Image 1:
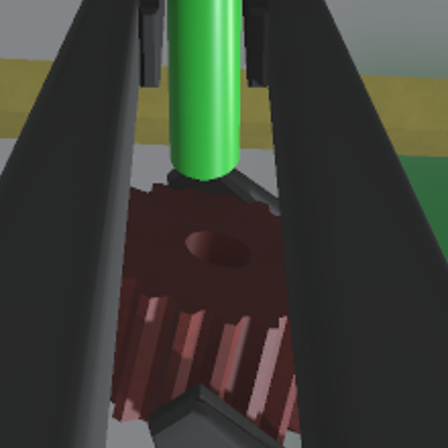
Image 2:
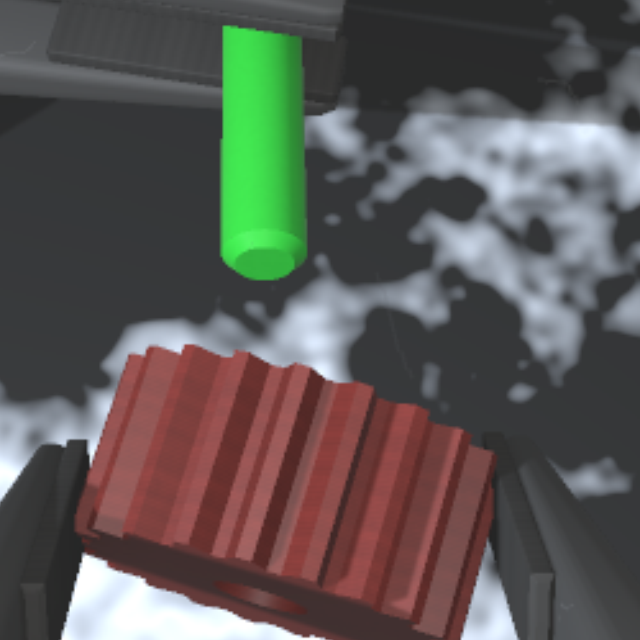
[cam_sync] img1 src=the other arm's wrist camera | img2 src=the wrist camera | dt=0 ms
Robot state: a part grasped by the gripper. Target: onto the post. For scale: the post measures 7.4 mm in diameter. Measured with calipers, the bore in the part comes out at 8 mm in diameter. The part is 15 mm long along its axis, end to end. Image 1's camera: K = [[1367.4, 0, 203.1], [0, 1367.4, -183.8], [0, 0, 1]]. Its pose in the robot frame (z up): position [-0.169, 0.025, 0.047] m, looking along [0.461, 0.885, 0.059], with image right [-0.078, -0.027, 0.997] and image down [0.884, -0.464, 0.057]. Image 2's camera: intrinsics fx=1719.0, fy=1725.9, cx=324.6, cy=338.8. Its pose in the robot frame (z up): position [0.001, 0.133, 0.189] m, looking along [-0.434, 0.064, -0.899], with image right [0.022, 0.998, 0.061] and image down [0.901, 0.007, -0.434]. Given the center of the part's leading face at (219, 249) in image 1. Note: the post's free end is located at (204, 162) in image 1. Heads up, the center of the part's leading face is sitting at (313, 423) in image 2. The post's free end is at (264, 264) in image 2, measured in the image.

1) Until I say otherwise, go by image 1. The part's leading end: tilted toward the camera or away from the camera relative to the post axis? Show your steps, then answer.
Leading end at (219, 249)
10 mm back along its center line: (200, 327)
If it were straight, that would be at (219, 311)
The difference has a component of 20.3 px toward the camera
At about 6.74 px/mm, that's 20.3 / 6.74 = 3.0 mm
Its tail end leans asin(3.0 / 10) = 17° that way, so its leading end points away from the camera
Final answer: away
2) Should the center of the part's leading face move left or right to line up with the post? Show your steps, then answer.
Leading end at (219, 249), post at (204, 162)
Gap along the axis ≈ 16.3 mm
Pushed straight on, it lands at (219, 138)
Its miss has a component of 15.0 px right
Scale that way ≈ 9.25 px/mm
Offset = 15.0 / 9.25 = 1.6 mm
Final answer: left
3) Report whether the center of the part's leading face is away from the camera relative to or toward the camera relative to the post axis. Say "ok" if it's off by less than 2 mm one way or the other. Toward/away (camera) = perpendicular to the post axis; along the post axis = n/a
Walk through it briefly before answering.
Image 1: leading end at (219, 249), post at (204, 162)
Image 2: leading end at (313, 423), post at (264, 264)
Let g be the gap along the axis, d the offset away from image 1's camera, and s the offset to the right in image 1
s ≈ 1.6 mm
In image 1 it looks 9.6 mm out along the axis: 0.74 g - 0.67 d = 9.6
In image 2 it looks 3.8 mm across the axis (right is positive): 1.0 d = 3.8
Solving: g = 16.4 mm, d = 3.8 mm
Final answer: away
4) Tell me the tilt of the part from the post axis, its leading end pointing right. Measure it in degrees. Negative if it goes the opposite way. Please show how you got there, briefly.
Leading end at (219, 249)
10 mm back along its center line: (200, 327)
If it were straight, that would be at (219, 311)
The difference has a component of 19.1 px left
At about 8.53 px/mm, that's 19.1 / 8.53 = 2.2 mm
Its tail end leans asin(2.2 / 10) = 13° that way, so its leading end points right
Final answer: 13
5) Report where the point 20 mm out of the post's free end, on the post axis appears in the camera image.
(205, 298)
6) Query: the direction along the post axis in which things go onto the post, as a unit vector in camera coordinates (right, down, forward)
[0.00, -0.89, -0.46]
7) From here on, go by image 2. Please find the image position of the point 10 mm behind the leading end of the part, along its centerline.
(277, 541)
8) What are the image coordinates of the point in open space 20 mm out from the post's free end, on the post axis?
(266, 474)
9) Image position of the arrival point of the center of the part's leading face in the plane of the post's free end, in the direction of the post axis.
(309, 253)
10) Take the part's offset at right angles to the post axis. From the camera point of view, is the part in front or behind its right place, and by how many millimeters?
In front, 1.6 mm
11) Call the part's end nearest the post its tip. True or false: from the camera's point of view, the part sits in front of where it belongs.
True
